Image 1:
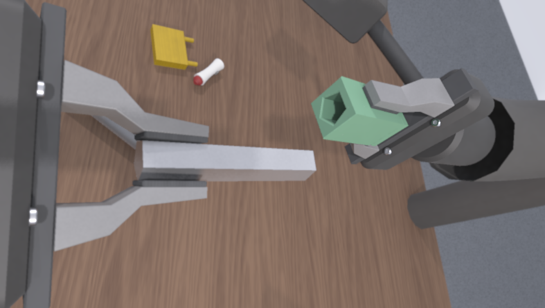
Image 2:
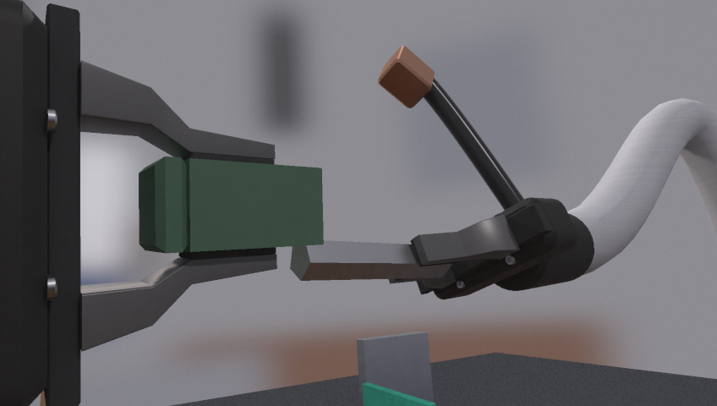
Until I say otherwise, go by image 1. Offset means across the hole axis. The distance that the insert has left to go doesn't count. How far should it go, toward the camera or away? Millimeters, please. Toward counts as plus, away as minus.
+1.1 mm
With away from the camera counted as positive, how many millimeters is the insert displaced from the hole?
1.1 mm
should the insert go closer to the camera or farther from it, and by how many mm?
closer to the camera, 1.1 mm
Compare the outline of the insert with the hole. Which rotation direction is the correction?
Counterclockwise
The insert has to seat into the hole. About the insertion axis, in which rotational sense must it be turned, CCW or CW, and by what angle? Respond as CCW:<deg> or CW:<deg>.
CCW:12
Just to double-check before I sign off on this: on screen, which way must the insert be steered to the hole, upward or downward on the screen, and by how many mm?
Upward, 28.7 mm
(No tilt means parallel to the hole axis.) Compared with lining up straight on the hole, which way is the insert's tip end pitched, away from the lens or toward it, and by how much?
Toward the lens, 4°
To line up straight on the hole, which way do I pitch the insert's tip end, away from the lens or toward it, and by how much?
Away from the lens, 4°
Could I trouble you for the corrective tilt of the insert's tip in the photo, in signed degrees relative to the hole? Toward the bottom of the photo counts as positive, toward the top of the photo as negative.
+2°
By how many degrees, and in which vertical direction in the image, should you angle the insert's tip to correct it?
2° down
